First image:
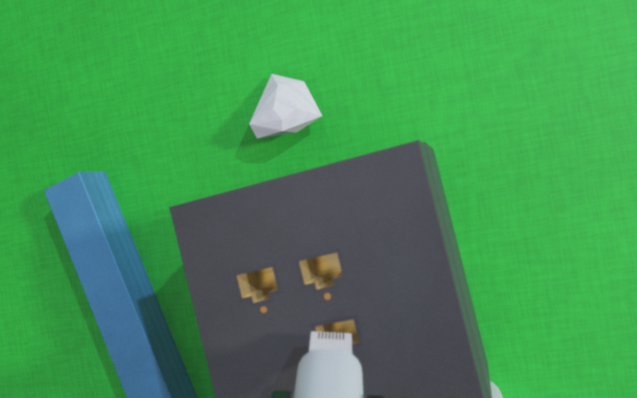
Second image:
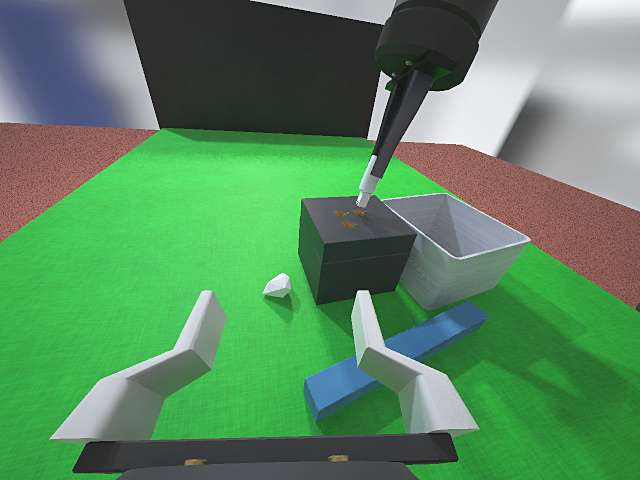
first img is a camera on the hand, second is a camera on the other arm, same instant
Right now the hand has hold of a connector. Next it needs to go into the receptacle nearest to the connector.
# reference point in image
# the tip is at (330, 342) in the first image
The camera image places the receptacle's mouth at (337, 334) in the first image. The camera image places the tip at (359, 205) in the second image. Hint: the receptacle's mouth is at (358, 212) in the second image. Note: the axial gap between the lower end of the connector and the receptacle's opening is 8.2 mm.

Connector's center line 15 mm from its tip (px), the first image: (329, 371)
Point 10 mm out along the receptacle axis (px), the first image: (329, 344)
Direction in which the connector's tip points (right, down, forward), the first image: [0.04, -0.28, 0.96]
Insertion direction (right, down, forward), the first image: [0.25, -0.04, 0.97]
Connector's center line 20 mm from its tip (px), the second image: (367, 186)
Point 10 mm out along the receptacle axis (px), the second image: (360, 203)
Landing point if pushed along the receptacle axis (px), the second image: (358, 212)
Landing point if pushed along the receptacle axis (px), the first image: (337, 334)

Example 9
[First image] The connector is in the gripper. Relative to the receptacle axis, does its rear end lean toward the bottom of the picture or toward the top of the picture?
Down

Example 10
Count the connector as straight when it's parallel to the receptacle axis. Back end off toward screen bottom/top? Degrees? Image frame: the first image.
Toward screen bottom, 14°

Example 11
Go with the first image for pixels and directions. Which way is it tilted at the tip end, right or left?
left

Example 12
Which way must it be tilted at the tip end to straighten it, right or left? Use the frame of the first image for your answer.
right

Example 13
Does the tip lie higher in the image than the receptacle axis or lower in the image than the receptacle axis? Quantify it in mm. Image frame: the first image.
0.0 mm

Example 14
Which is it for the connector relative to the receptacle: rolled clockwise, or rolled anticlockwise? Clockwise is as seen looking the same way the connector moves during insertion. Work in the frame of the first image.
Clockwise

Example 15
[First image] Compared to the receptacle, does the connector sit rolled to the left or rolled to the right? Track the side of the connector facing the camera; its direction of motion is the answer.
Right

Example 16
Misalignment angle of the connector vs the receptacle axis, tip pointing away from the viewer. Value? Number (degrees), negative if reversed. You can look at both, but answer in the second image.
-15

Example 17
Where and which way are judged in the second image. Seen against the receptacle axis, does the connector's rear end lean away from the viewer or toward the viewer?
Away
